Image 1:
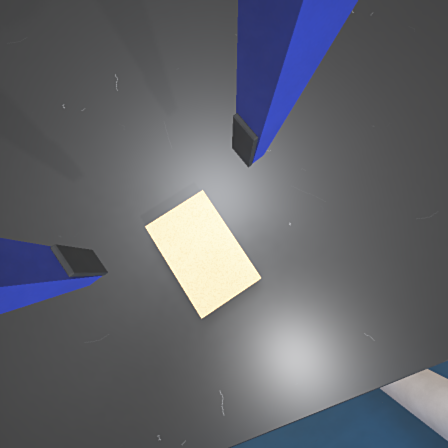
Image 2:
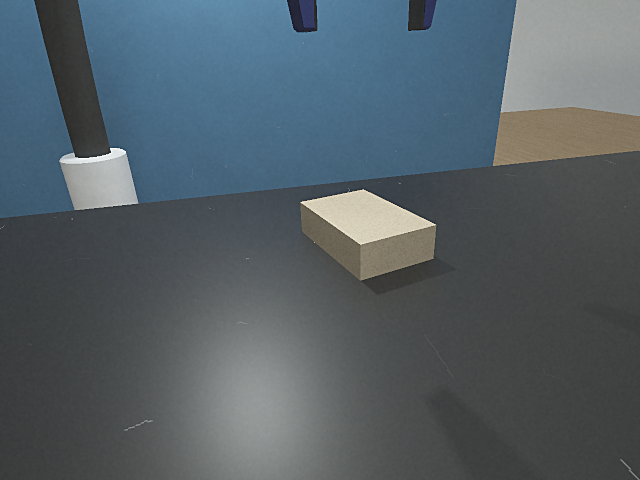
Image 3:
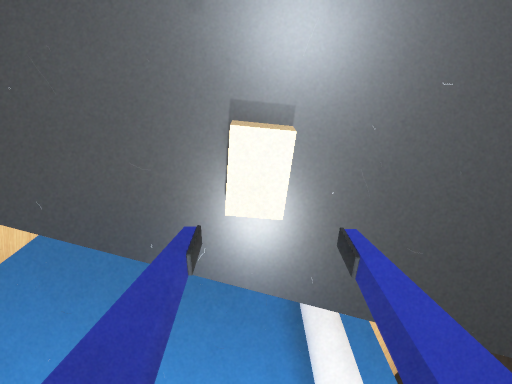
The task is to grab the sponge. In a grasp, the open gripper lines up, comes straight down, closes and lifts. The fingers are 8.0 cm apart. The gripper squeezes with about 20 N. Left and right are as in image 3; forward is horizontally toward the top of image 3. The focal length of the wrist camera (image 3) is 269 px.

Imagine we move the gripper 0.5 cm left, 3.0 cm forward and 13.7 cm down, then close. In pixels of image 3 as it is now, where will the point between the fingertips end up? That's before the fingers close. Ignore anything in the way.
(259, 135)

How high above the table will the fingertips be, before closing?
2.0 cm

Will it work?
Yes.
